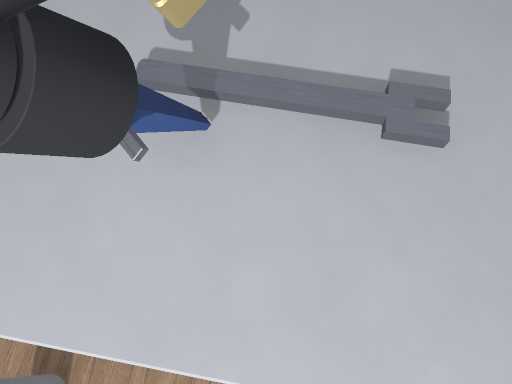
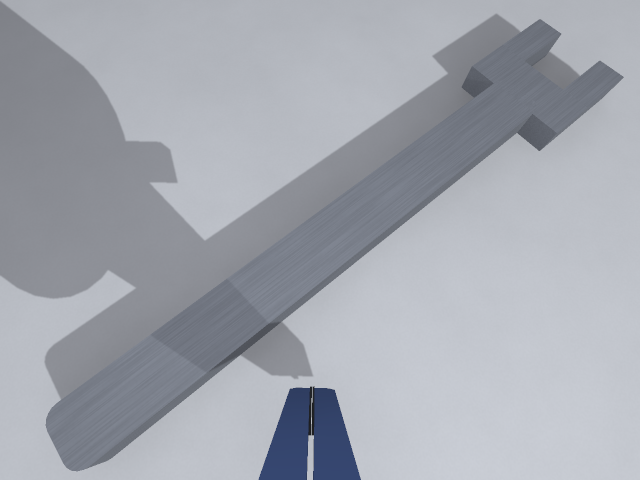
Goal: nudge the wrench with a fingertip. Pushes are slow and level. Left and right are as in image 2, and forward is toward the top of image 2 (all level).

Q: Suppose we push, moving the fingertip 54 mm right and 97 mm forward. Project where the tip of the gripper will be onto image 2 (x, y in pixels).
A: (439, 150)

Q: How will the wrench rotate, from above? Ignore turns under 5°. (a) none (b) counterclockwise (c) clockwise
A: a

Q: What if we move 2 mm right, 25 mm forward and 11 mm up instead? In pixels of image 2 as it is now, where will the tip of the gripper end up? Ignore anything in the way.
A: (318, 311)
